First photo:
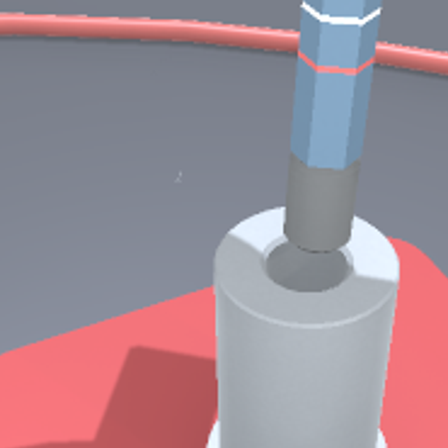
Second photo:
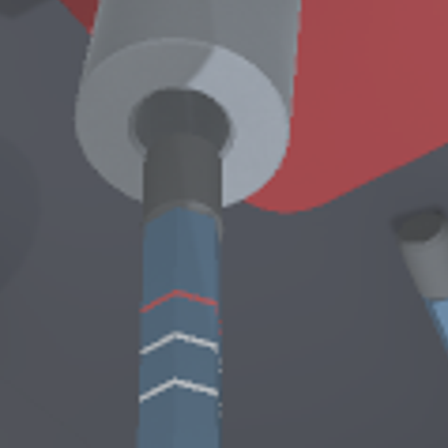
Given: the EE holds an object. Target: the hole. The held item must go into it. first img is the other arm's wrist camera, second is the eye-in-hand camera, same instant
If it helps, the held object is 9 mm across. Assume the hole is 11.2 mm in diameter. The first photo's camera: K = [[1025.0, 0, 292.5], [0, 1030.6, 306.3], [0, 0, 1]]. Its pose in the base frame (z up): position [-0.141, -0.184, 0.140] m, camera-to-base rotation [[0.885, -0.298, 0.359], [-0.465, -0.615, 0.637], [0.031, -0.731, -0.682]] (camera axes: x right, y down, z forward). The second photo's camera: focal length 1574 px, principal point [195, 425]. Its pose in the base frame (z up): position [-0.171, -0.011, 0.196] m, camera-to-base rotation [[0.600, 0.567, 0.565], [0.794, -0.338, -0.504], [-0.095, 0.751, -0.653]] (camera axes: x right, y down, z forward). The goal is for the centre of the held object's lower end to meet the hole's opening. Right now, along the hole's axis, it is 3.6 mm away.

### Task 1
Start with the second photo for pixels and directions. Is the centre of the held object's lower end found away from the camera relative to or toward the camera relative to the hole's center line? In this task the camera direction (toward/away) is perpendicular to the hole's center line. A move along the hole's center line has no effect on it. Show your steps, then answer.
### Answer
The second photo: leading end at [183, 158], hole at [181, 131]
The first photo: leading end at [316, 238], hole at [307, 261]
Let g be the gap along the axis, d the offset away from the second photo's camera, and s the offset to the right in the second photo
s ≈ 0.7 mm
In the second photo it looks 3.0 mm out along the axis: 0.63 g + 0.78 d = 3.0
In the first photo it looks 3.1 mm out along the axis: 0.76 g - 0.16 d + 0.63 s = 3.1
Solving: g = 3.7 mm, d = 0.9 mm
Final answer: away
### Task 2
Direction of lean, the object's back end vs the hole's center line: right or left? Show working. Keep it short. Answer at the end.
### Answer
Leading end at [183, 158]
30 mm back along its center line: [181, 351]
If it were straight, that would be at [153, 344]
The difference has a component of 28.5 px right
At about 9.7 px/mm, that's 28.5 / 9.7 = 2.9 mm
Its back end leans asin(2.9 / 30) = 6° that way, so its leading end points left
Final answer: right
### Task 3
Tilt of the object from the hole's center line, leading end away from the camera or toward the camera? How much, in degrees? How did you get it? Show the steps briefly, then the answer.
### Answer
If it were straight, the object would be seen about 40° from end-on
It's seen about 41° from end-on
Its back end leans 41 - 40 = 1° away from the camera, so its leading end points toward the camera
Final answer: 1 deg toward
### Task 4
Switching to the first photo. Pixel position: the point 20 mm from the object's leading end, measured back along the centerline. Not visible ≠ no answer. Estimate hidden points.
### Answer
[331, 100]
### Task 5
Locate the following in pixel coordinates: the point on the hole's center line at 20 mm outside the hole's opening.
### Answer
[313, 135]
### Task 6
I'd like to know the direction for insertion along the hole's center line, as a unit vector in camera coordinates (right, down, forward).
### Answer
[-0.03, 0.73, 0.68]
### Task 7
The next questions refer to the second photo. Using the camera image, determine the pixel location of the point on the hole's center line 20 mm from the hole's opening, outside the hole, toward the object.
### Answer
[162, 247]
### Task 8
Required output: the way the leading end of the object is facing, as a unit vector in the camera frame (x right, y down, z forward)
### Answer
[0.00, -0.77, 0.63]
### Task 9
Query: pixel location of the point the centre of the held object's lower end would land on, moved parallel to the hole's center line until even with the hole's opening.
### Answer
[186, 138]
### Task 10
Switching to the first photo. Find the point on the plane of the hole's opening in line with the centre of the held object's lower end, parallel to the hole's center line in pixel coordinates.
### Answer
[315, 259]
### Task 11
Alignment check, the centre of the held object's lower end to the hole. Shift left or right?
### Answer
left
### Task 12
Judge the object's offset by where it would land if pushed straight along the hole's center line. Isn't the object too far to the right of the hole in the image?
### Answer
Yes
